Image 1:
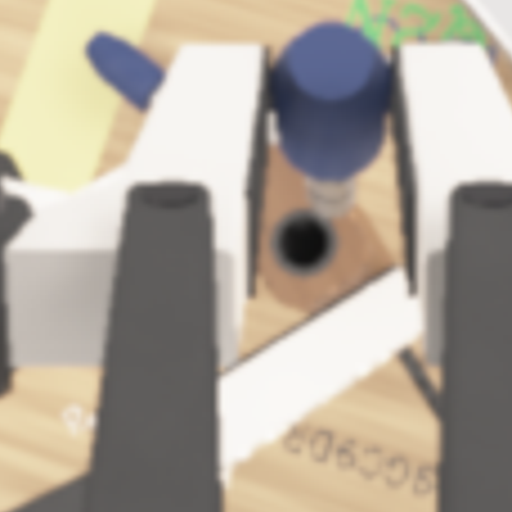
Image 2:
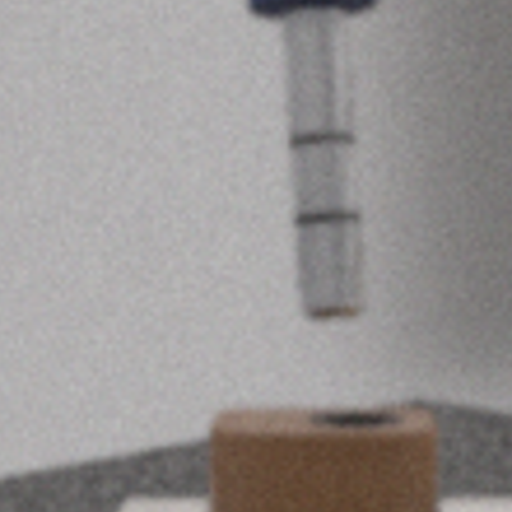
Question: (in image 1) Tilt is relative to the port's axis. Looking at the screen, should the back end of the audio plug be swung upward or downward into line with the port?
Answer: downward
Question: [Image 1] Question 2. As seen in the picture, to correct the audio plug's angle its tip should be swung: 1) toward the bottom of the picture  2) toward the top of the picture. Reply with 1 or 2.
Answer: 2
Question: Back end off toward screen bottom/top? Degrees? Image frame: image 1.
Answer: Toward screen top, 8°
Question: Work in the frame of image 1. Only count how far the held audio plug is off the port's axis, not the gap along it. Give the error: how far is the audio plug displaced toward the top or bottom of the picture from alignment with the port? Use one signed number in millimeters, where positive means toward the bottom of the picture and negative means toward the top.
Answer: -5 mm
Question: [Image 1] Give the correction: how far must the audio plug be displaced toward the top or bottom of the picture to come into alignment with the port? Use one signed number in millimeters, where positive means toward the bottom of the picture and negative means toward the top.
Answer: +5 mm
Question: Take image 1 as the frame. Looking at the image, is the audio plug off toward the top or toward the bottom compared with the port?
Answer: It's off toward the top of the image.
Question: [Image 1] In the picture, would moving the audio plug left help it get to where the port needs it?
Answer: Yes
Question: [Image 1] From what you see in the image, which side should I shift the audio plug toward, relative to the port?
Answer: The left
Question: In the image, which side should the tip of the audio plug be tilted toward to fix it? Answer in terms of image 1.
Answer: Right
